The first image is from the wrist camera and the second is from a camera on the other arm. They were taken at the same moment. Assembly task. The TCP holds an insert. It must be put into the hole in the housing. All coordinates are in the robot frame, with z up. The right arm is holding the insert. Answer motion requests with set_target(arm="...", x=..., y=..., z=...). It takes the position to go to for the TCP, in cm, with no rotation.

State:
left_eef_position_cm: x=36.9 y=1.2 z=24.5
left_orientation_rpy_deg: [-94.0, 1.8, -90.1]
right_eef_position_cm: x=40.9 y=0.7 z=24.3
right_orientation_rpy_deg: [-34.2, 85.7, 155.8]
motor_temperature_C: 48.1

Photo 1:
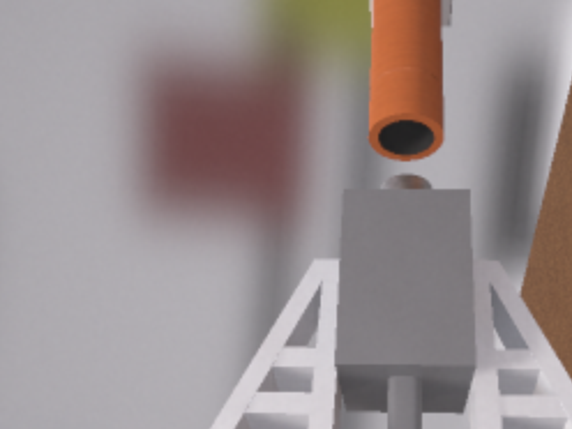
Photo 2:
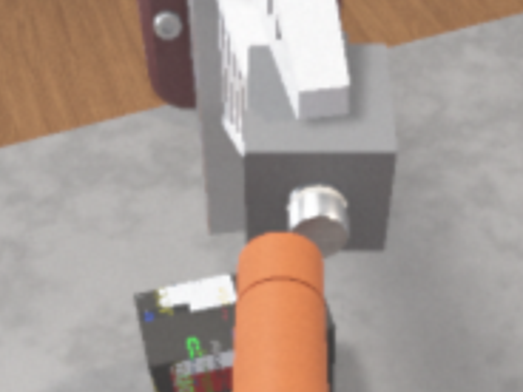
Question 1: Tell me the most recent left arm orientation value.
[-94.0, 1.8, -90.1]

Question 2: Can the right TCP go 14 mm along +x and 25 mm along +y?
set_target(arm="right", x=42.3, y=3.2, z=24.3)
